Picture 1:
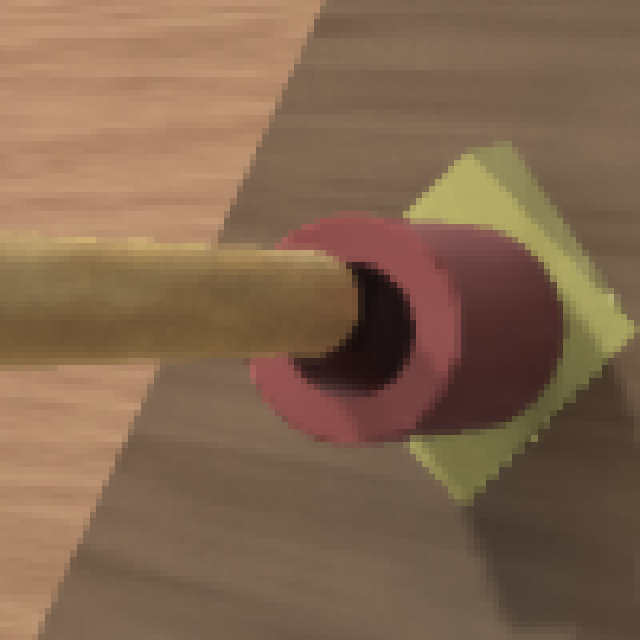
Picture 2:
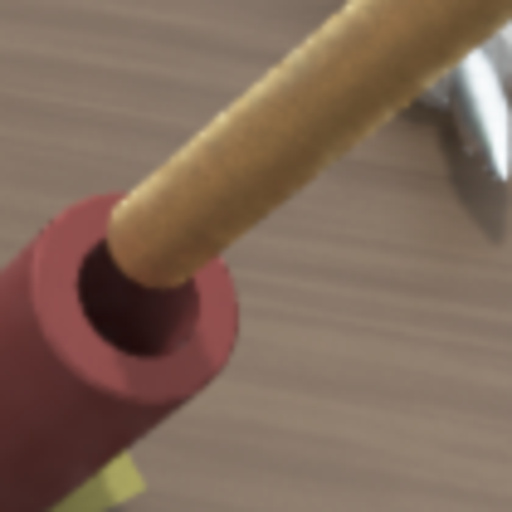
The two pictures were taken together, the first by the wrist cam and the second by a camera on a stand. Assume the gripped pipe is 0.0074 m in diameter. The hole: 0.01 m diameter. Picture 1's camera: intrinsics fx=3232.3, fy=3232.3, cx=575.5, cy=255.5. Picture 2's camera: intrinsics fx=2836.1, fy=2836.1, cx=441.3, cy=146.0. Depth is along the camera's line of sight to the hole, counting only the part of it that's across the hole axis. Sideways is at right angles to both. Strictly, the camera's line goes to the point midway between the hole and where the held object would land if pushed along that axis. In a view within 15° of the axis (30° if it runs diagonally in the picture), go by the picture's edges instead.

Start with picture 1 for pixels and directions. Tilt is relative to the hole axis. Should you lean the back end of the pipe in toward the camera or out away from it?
away
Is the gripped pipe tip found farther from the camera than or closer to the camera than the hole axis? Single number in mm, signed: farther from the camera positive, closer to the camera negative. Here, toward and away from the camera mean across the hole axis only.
1
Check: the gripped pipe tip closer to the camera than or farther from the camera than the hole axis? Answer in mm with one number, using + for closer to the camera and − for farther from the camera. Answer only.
-1
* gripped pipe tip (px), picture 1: (309, 303)
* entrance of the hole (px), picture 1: (349, 330)
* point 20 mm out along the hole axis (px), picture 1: (252, 331)
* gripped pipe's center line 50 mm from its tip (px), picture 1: (38, 301)
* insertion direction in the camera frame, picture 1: [0.25, 0.02, 0.97]
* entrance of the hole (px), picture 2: (139, 295)
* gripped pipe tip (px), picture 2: (153, 241)
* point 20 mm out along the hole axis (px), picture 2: (260, 187)
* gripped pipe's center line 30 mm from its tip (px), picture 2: (360, 69)
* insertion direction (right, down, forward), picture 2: [-0.50, 0.41, 0.76]
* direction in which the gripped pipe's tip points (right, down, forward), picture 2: [-0.52, 0.40, 0.75]
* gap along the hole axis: 5 mm
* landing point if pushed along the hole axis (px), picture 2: (127, 265)
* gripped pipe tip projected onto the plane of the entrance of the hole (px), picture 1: (331, 303)
